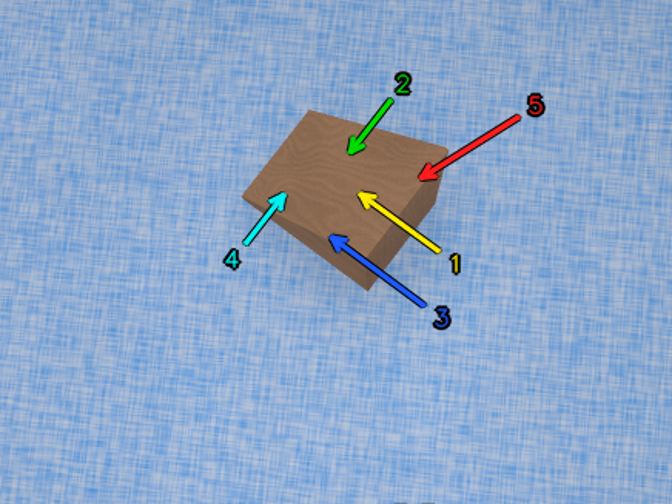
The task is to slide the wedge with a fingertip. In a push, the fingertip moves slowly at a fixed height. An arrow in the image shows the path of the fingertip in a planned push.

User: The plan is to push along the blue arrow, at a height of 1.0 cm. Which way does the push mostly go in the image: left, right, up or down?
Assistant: left

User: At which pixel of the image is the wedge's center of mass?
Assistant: (355, 199)

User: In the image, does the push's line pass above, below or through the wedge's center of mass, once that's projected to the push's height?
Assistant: Below it

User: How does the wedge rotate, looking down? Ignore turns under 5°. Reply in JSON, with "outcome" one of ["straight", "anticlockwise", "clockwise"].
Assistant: {"outcome": "clockwise"}
